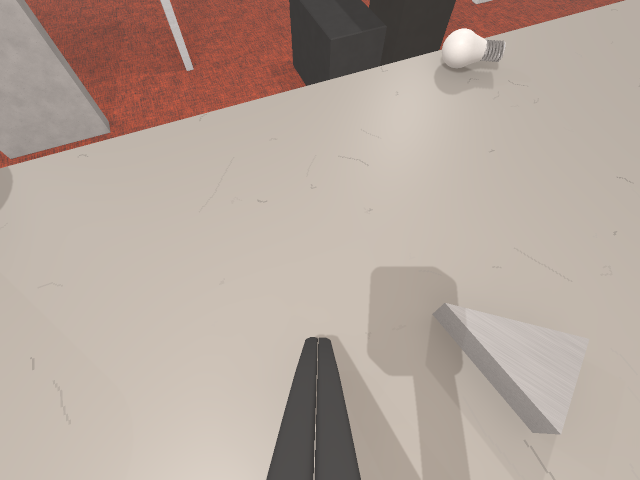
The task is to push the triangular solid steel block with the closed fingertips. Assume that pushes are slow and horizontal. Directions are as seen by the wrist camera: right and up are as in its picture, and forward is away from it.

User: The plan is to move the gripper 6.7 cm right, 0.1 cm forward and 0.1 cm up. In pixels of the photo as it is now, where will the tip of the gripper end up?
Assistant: (500, 339)

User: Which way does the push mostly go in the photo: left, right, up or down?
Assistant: right

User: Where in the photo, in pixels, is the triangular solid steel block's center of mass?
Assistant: (517, 358)

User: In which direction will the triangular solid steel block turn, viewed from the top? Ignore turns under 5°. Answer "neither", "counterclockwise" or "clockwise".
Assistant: clockwise
